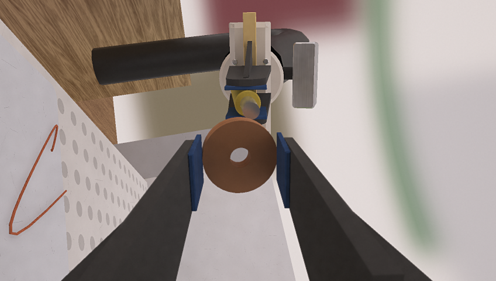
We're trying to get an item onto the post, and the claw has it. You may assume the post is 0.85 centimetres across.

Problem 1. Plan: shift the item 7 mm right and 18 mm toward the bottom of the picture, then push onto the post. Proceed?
No. That move goes the wrong way. Swing the item's back end 5 degrees left, pivoting on its leading end. Shift the item 7 mm right and 18 mm toward the top of the picture. Then guide it straight on.

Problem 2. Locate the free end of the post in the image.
[251, 111]

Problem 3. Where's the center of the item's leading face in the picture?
[238, 152]

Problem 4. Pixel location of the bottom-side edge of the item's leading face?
[238, 186]

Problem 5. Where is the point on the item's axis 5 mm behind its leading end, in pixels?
[239, 155]

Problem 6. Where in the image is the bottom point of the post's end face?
[251, 119]

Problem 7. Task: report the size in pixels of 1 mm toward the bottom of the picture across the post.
2.0

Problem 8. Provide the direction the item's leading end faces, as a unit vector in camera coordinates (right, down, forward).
[-0.16, -0.26, 0.95]

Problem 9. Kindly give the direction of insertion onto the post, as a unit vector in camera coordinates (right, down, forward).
[-0.08, -0.26, 0.96]

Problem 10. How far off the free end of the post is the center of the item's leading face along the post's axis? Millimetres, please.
Hard to tell when looking along the axis: roughly 3 to 21 mm. A look from the side would help.

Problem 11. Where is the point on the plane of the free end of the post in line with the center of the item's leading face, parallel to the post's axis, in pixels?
[237, 147]

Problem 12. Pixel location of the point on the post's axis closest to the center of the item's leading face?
[252, 114]
